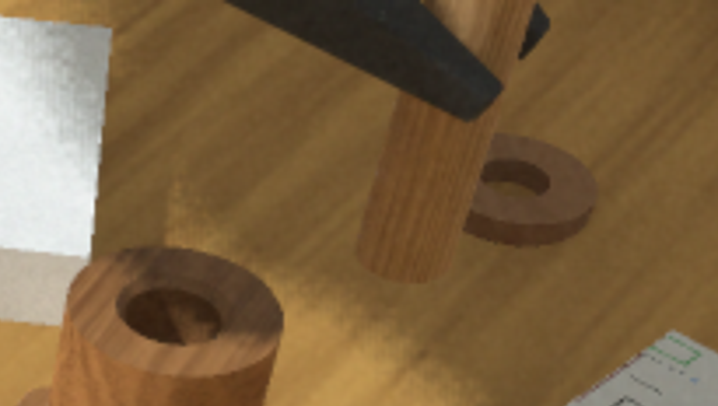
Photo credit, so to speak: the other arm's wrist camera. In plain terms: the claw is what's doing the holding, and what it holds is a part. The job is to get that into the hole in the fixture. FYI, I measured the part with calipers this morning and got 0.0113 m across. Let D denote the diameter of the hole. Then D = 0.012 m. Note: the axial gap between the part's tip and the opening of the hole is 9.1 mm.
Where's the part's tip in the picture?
(402, 255)
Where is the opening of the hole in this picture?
(174, 309)
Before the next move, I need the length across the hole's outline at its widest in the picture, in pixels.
99
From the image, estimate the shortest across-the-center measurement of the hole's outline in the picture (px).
58
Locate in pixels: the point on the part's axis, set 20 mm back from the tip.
(448, 104)
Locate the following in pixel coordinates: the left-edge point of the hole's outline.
(126, 299)
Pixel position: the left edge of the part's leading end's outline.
(355, 246)
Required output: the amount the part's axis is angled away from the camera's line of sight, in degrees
57
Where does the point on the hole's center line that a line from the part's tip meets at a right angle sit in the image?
(188, 246)
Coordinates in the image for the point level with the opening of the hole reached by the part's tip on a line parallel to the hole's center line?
(384, 318)
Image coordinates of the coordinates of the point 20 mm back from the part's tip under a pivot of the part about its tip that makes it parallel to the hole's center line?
(448, 104)
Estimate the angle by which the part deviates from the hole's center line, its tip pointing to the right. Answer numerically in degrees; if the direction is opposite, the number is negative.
0
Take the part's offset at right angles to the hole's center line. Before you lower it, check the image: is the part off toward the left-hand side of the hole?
No
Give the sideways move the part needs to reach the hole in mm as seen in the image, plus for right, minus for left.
-24.5 mm
